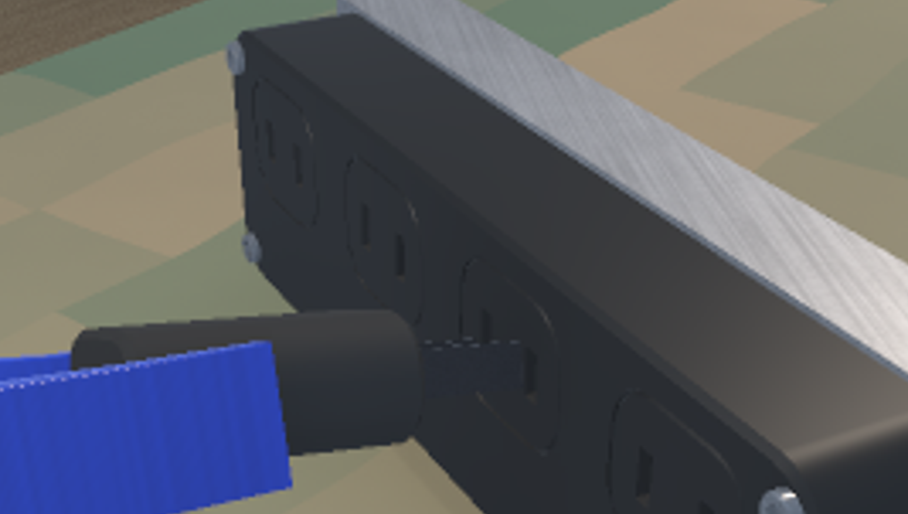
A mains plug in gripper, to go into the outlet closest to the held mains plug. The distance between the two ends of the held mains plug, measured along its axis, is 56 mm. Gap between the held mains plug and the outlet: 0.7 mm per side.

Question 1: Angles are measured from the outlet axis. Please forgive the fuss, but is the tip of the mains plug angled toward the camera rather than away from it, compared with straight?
No

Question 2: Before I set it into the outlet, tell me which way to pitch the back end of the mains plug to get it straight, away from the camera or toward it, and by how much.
Away from the camera by 4°

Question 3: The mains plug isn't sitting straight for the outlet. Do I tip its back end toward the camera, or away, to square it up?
Away

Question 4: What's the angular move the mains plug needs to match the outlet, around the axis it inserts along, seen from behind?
24 degrees clockwise

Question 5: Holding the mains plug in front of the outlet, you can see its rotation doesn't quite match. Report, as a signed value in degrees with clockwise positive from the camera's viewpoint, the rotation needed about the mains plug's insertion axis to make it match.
+24 degrees

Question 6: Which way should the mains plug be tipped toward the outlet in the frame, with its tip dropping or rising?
rising

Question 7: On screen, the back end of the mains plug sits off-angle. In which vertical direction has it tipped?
Up

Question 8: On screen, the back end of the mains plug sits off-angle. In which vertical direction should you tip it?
Down

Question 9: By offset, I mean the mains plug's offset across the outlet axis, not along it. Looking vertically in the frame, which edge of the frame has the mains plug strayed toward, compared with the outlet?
The bottom edge

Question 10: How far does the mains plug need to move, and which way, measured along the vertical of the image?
0.7 mm toward the top

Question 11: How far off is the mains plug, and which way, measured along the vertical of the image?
0.7 mm toward the bottom
